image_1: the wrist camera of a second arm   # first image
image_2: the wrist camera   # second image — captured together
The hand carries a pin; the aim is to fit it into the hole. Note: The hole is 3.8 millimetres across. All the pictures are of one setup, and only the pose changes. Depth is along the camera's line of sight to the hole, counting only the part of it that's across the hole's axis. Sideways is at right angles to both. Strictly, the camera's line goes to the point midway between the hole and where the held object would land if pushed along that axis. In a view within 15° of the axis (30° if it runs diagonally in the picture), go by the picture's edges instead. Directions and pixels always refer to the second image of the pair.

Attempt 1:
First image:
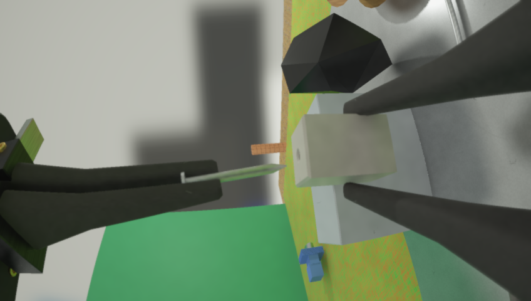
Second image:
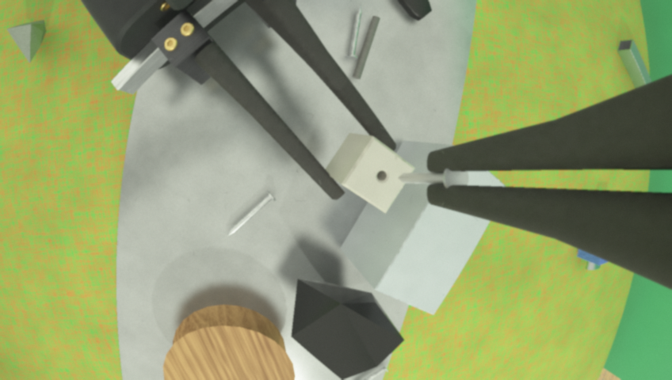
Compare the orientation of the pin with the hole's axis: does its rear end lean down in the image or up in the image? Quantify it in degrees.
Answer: Up, 9°
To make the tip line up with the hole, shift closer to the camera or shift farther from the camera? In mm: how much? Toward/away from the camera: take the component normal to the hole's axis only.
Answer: Closer, 4.4 mm
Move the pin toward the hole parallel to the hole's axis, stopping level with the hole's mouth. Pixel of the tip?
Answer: [394, 176]

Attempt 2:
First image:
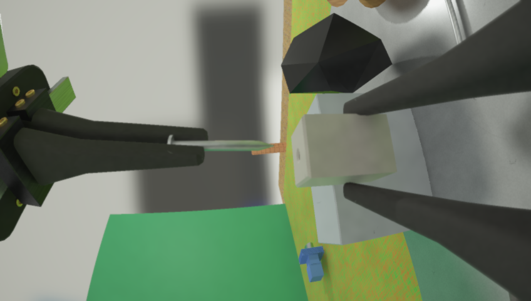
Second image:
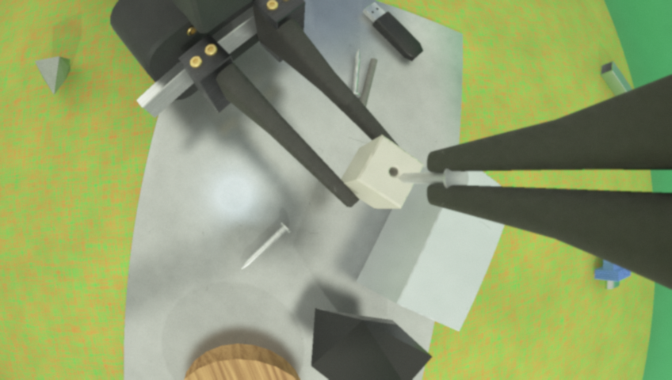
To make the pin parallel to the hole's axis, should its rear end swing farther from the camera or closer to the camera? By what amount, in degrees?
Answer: 0°
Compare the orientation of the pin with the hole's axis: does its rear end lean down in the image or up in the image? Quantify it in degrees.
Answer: Down, 5°
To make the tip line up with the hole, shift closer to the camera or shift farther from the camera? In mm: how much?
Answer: Farther, 2.7 mm
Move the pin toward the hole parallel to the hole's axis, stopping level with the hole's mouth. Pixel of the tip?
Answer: [389, 179]

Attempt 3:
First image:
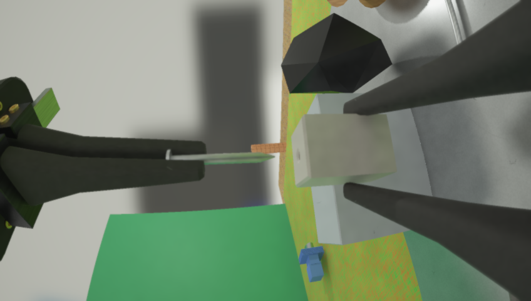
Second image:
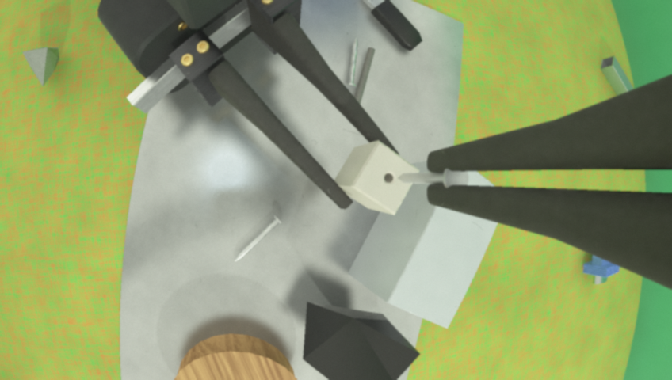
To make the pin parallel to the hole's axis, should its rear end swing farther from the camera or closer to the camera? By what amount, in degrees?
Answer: 0°
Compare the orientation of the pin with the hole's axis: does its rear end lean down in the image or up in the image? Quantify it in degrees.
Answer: 0°
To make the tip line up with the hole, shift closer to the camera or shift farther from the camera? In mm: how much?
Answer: 0.0 mm
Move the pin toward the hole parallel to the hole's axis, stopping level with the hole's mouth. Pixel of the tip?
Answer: [389, 177]

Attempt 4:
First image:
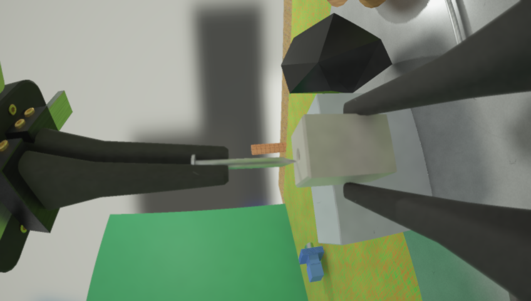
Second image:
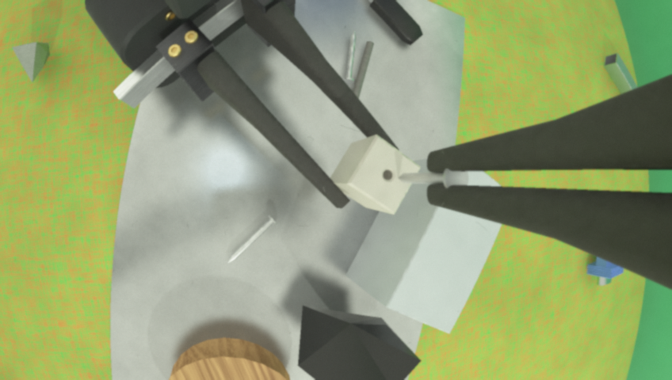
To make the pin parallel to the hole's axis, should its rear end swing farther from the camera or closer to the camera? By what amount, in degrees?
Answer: 0°
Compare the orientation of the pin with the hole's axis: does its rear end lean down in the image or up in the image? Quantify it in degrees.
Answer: 0°
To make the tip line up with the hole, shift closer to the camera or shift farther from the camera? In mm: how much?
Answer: Closer, 3.7 mm
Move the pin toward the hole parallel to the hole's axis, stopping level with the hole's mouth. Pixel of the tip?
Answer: [398, 178]
